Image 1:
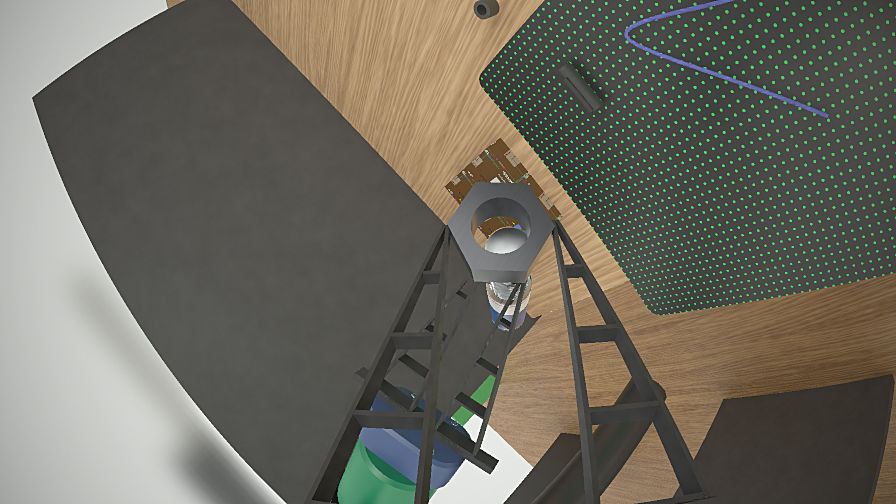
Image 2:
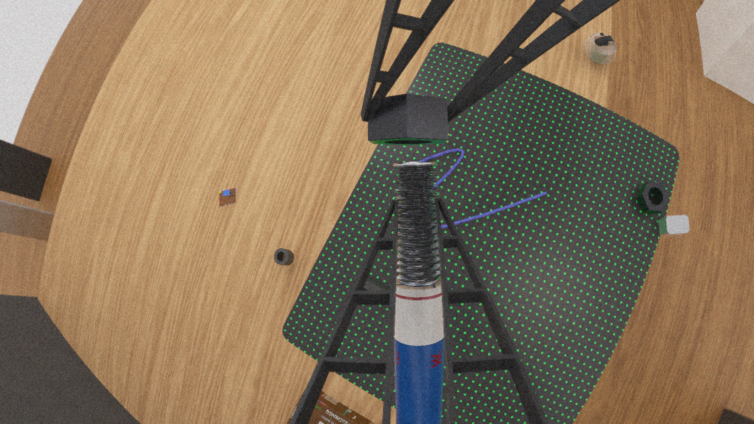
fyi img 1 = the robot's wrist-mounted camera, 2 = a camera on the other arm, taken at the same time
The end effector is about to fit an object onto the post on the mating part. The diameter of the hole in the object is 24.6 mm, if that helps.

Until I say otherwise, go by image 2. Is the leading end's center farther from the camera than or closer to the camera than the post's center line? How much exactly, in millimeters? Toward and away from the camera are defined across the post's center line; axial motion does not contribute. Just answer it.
closer, 2.3 mm

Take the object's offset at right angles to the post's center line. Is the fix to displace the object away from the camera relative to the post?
Yes

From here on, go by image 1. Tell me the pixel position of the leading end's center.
[500, 241]

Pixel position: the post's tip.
[509, 248]

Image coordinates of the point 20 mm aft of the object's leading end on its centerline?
[500, 225]

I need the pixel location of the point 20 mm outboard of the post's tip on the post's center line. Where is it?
[509, 232]

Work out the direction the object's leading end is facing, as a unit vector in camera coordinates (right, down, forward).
[0.12, 0.31, 0.95]

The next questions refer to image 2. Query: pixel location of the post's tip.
[415, 162]

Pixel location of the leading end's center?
[408, 142]

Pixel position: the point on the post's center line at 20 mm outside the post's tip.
[413, 124]

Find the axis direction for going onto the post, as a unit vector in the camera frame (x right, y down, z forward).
[0.04, 0.99, 0.10]

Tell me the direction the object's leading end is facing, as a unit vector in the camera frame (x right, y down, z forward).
[0.01, 0.99, 0.12]

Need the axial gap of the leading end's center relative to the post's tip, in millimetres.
10.6 mm

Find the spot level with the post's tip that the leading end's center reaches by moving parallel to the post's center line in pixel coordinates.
[409, 162]

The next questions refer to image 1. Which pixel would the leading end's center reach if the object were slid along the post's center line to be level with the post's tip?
[501, 249]

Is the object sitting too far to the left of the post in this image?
Yes

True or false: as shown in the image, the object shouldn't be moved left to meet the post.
True
